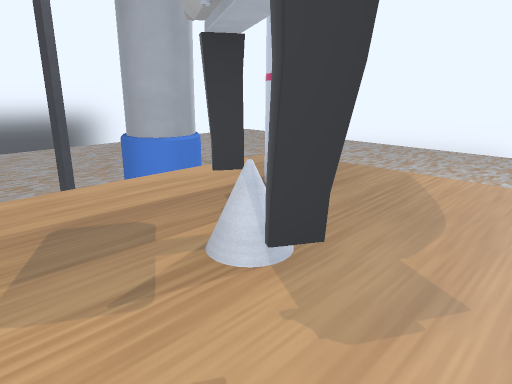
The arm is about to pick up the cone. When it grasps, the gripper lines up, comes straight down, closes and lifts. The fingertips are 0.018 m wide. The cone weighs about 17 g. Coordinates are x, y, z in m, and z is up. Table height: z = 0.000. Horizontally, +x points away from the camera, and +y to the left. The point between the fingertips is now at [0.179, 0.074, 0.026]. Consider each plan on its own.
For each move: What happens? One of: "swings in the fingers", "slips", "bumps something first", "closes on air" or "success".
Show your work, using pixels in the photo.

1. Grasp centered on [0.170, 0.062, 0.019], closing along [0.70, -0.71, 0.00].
Open fingertips: [174, 252] and [345, 192]
Their height above the table: 0.019 m
Way in: clear.
The fingers overlap it by 0.009 m from their tips.
They meet a corner or a slope.
That's too steep for friction to hold.
Answer: slips

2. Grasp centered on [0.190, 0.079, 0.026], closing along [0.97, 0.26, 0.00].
Open fingertips: [220, 165] and [273, 225]
Their height above the table: 0.026 m
Way in: clear.
The fingers overlap it by 0.015 m from their tips.
Width at the pads: 0.016 m
Once gripped, the pads press on it about 25° from head-on.
Weight: about 17 g
Center of mass: [249, 224], 0.000 m horizontally from the middle of where it's gripped
The pads can hold that.
Answer: success
